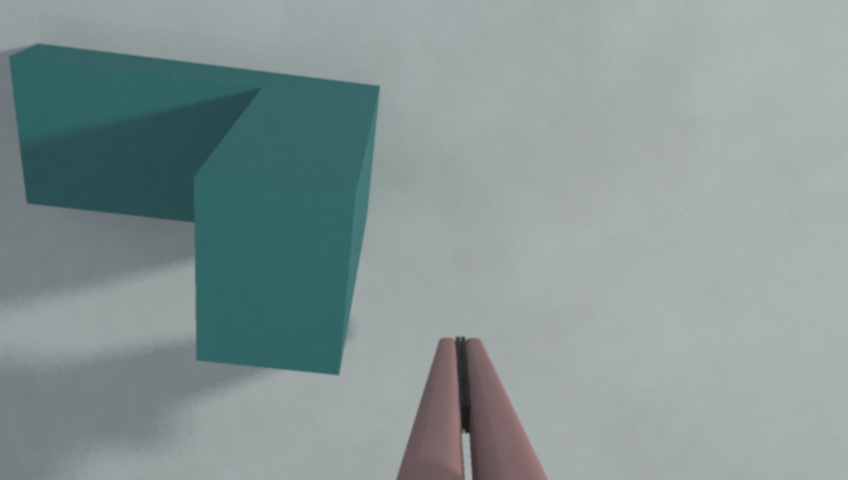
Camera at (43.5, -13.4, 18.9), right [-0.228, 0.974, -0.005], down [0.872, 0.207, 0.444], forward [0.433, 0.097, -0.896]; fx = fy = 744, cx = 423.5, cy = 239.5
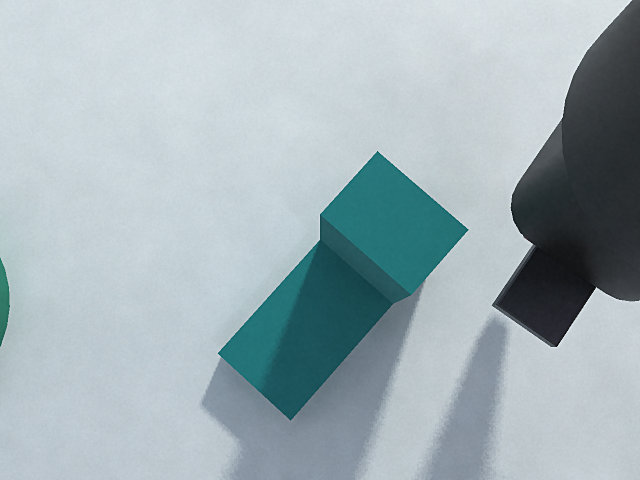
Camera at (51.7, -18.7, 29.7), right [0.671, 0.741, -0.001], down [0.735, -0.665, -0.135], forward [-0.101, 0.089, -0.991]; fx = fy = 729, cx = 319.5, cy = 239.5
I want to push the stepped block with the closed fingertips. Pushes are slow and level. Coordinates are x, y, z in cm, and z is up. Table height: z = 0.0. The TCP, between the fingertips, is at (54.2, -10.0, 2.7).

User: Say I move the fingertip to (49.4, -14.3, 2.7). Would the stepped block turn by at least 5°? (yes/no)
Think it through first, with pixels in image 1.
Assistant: The push goes from (459, 348) to (331, 145).
In image 1, it goes mostly up.
The center of mass is at (251, 181).
The push's line passes right of the center of mass.
Pushing up, right of the center of mass, turns it counterclockwise.
Answer: yes

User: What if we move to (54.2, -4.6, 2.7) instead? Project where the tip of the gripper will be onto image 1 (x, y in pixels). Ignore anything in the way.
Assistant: (654, 387)

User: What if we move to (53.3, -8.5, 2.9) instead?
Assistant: (525, 338)
